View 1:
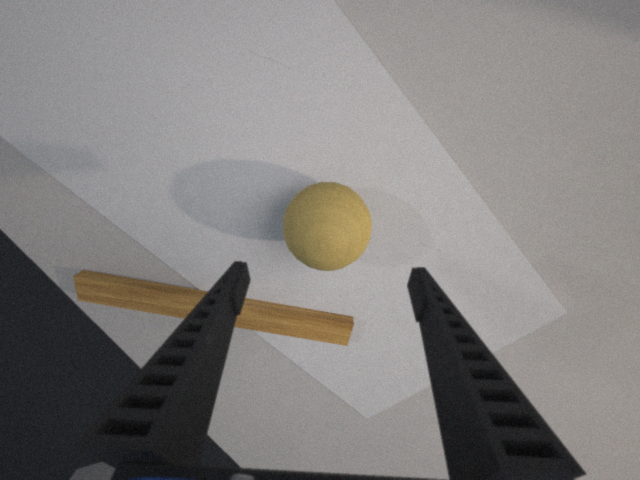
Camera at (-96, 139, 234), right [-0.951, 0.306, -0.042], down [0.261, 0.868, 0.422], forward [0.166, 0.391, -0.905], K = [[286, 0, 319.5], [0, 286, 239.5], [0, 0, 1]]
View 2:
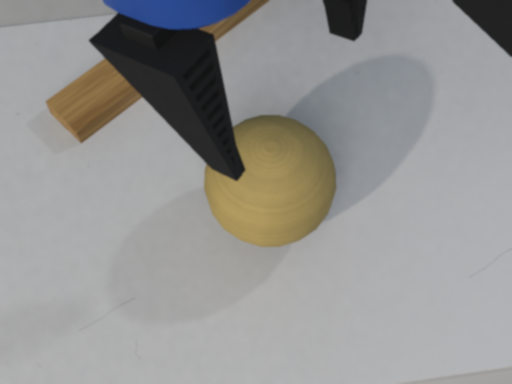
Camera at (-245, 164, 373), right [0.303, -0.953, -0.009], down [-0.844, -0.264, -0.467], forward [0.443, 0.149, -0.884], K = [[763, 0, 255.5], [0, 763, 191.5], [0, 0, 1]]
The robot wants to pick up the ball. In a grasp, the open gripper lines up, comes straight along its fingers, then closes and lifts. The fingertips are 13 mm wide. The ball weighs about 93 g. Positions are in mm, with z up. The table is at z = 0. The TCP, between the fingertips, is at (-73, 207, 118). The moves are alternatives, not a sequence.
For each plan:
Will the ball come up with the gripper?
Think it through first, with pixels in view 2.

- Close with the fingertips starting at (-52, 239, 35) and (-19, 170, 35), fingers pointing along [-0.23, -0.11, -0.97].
Open fingertips: (238, 142) and (381, 124)
Their height above the table: 35 mm
Way in: a finger hits the ball at (236, 126).
Answer: No.

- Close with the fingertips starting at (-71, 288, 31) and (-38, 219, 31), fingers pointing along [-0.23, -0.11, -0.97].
Open fingertips: (138, 152) and (282, 135)
Their height above the table: 31 mm
Way in: a finger hits the ball at (283, 117).
Answer: No.
